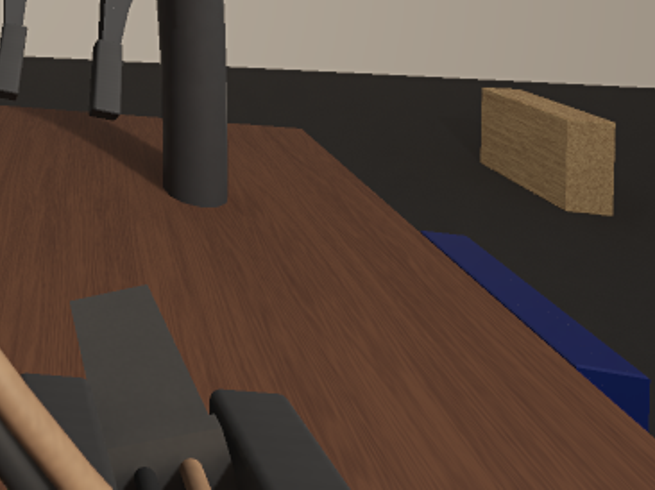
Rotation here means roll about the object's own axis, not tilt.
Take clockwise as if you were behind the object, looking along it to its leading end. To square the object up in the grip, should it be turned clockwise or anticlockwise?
Clockwise
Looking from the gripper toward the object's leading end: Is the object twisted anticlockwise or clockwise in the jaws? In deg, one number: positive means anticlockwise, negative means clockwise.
17
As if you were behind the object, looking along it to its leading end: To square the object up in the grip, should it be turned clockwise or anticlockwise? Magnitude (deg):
Clockwise, 17 degrees
